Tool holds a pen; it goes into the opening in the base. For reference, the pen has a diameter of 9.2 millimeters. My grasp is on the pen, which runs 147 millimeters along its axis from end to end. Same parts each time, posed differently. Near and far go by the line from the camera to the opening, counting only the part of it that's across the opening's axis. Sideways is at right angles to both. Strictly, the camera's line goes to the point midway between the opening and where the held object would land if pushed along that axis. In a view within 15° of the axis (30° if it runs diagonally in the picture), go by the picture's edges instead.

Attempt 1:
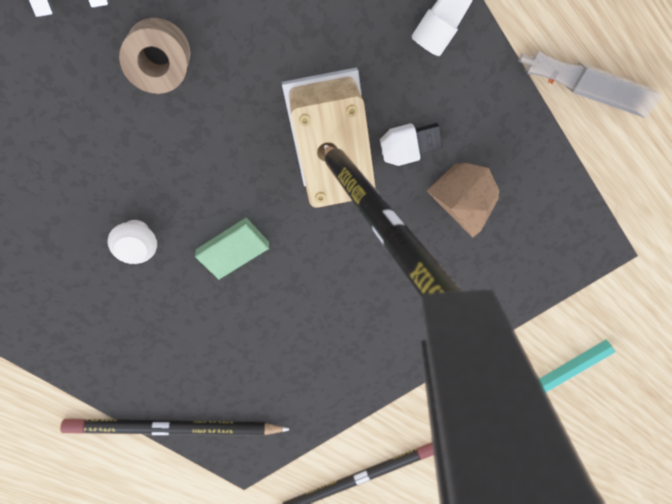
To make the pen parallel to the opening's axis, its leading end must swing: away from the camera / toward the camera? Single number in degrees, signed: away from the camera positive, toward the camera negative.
-6

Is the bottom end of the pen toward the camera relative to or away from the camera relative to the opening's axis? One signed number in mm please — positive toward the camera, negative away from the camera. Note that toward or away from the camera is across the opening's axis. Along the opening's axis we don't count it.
+4

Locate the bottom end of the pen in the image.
(325, 146)

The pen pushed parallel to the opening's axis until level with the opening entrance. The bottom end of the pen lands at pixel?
(325, 143)

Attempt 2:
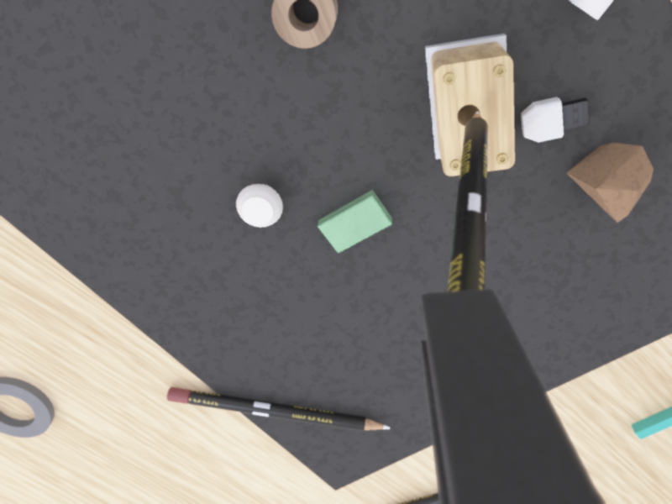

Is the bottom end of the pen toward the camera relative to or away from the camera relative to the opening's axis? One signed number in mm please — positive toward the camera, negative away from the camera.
0

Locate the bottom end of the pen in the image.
(477, 112)

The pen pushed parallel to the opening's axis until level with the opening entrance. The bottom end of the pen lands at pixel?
(477, 111)

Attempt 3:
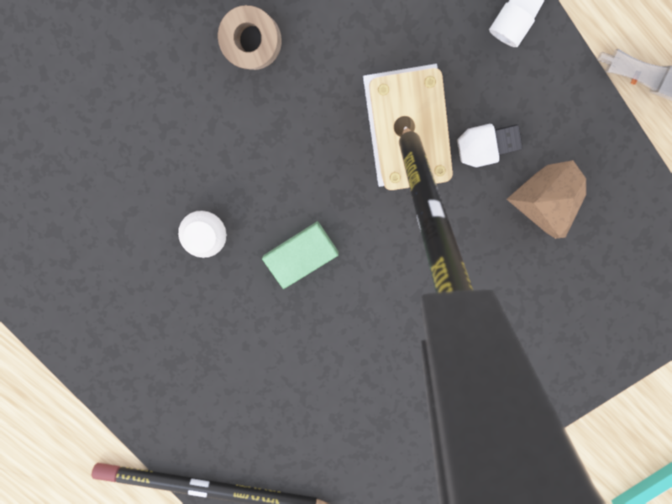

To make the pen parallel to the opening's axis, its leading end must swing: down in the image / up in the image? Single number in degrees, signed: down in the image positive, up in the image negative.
+15

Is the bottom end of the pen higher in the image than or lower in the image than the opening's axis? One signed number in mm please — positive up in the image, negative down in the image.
0

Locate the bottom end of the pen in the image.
(405, 127)

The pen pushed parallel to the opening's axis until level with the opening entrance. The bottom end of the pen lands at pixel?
(404, 127)

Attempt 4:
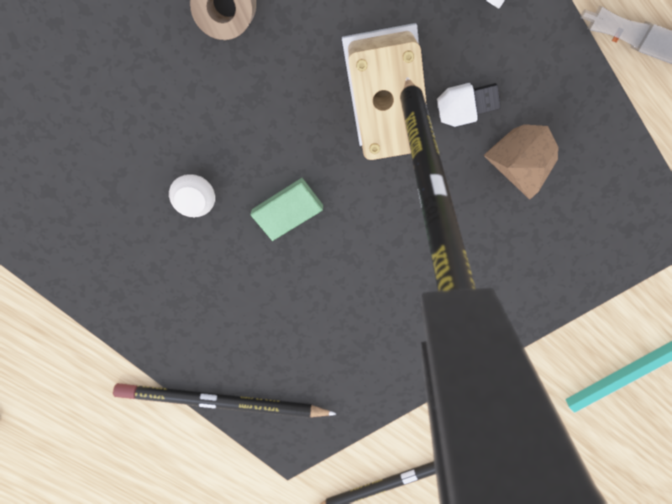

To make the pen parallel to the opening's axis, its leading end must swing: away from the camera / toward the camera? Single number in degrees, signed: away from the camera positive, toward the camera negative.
+9

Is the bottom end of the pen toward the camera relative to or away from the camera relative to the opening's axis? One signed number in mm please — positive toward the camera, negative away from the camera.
+11

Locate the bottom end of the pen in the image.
(407, 78)

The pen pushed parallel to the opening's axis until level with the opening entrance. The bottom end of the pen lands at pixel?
(403, 68)

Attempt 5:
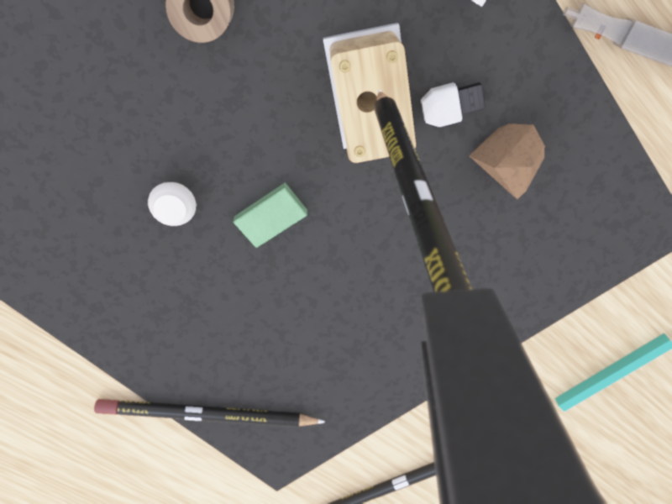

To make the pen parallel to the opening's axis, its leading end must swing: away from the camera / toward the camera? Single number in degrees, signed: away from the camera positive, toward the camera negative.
+8

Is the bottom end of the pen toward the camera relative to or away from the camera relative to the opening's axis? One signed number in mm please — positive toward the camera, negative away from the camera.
+6

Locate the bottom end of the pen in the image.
(379, 90)

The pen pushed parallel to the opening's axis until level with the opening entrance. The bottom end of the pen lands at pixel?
(376, 84)

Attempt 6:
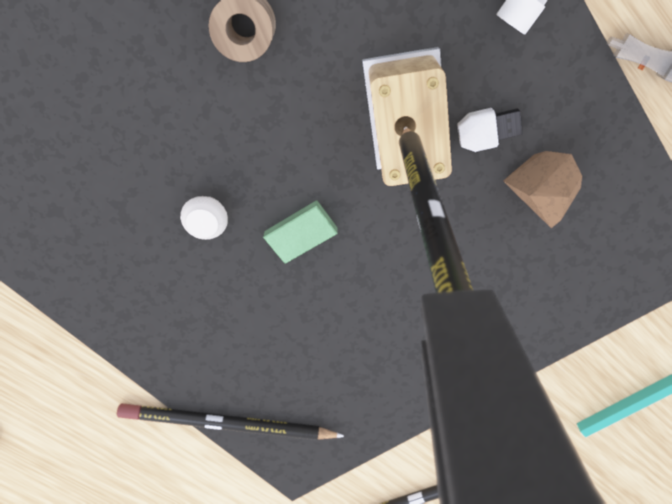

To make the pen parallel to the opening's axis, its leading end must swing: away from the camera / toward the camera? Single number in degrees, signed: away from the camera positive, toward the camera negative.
0

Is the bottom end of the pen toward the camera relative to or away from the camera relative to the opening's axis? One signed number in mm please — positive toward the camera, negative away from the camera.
0

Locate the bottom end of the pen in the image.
(405, 127)

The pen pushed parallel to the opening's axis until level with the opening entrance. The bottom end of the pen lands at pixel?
(405, 126)

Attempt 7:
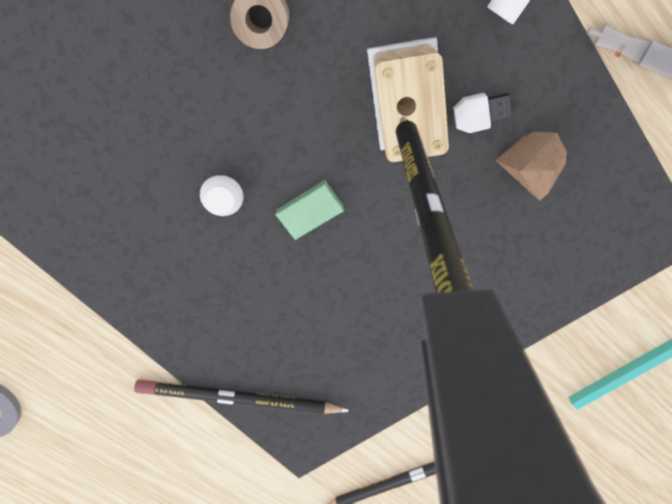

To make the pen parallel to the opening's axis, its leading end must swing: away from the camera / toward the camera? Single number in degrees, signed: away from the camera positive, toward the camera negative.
+4

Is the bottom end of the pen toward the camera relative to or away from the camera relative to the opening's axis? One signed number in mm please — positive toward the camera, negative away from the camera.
+7

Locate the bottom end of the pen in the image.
(402, 116)

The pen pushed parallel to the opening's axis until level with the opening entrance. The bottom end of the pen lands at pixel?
(394, 95)

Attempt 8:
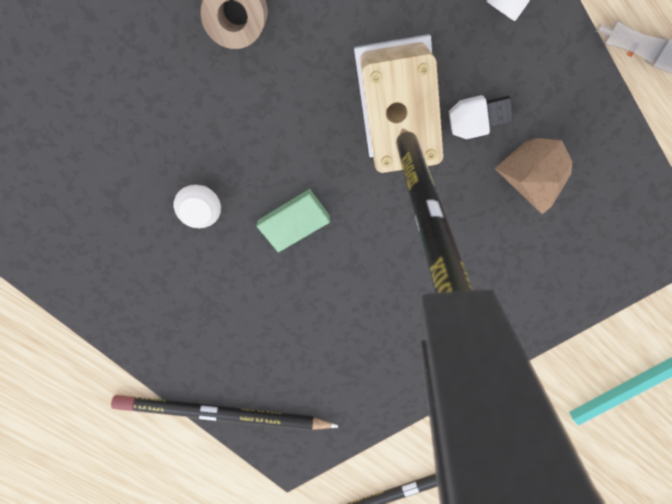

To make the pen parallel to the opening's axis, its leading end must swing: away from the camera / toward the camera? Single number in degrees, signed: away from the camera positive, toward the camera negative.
0

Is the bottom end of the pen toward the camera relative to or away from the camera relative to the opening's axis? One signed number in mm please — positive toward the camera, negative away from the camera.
-5

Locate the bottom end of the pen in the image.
(402, 128)

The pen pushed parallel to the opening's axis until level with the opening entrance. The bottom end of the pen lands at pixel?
(401, 123)
